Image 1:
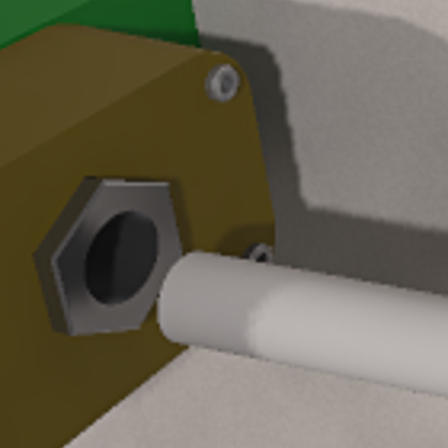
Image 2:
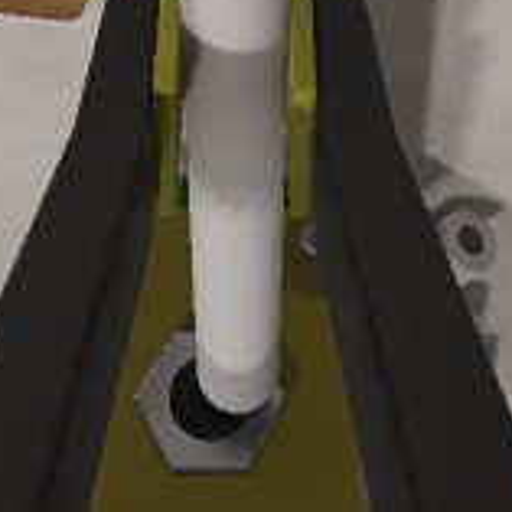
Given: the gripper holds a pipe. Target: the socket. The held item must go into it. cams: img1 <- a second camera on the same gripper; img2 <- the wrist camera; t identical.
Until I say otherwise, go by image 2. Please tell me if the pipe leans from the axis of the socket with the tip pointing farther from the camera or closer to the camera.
closer
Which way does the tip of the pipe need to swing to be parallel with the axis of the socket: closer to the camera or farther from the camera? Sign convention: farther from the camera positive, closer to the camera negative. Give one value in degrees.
+4.3
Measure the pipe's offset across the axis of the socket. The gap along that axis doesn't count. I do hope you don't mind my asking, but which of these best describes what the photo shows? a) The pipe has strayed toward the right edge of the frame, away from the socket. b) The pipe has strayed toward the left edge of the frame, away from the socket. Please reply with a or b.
a
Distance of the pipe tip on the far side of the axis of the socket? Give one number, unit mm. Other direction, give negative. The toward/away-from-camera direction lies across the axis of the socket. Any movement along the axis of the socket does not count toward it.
+0.6
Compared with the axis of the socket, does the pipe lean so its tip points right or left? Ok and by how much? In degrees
right, 0.5°
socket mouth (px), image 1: (122, 257)
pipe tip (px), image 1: (189, 296)
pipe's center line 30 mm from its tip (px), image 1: (398, 337)
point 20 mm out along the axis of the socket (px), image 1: (248, 290)
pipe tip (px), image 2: (237, 370)
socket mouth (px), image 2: (210, 397)
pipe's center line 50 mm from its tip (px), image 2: (236, 193)
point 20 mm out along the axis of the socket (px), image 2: (209, 347)
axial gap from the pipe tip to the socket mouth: 9.3 mm
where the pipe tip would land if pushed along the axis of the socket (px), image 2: (237, 392)
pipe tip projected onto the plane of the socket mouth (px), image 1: (132, 281)
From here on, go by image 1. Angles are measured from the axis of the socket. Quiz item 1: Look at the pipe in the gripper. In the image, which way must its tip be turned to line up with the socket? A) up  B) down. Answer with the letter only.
A
